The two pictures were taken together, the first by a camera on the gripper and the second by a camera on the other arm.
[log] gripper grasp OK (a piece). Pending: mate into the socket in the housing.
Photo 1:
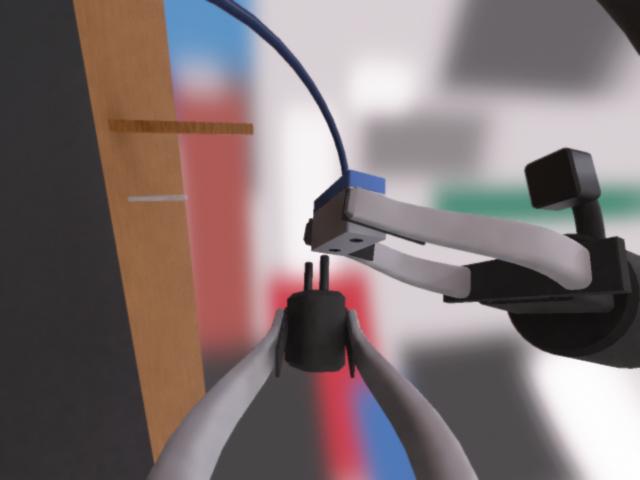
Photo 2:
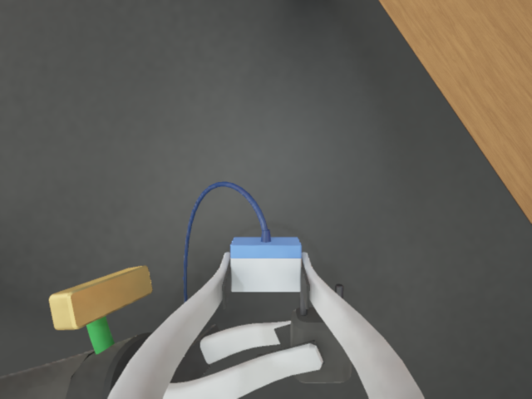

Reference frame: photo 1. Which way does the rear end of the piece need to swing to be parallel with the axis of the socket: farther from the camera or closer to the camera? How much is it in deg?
0°
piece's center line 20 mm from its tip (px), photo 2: [320, 320]
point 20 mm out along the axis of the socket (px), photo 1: [343, 295]

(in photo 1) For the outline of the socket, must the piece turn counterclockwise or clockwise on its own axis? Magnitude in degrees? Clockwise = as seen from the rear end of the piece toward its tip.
1° counterclockwise

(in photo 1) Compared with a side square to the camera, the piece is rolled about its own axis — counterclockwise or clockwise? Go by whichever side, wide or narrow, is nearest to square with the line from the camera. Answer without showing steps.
clockwise
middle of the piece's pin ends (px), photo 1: [316, 259]
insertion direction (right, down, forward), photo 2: [0.00, -0.99, -0.12]

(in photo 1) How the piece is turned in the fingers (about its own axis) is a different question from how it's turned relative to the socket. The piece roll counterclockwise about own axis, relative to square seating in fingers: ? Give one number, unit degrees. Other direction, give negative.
-24
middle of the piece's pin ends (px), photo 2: [321, 285]

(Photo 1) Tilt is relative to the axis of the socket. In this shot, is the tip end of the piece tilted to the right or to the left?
It's tilted to the left.
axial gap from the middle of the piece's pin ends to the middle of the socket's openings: 0.3 mm

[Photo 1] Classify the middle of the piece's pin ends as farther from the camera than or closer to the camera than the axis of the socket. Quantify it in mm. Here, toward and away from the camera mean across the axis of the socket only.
27.4 mm farther

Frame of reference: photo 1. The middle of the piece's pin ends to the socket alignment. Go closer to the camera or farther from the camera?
closer
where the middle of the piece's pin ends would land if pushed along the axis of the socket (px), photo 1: [316, 258]

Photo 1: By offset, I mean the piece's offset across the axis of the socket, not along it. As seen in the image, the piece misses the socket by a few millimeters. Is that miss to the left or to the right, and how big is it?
To the left, 12.2 mm
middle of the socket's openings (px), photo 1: [344, 245]
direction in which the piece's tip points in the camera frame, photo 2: [0.01, -1.00, -0.09]
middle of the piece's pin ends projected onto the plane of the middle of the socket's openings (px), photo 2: [321, 284]
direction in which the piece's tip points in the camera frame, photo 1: [0.02, -0.97, 0.26]
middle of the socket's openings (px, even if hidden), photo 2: [266, 284]
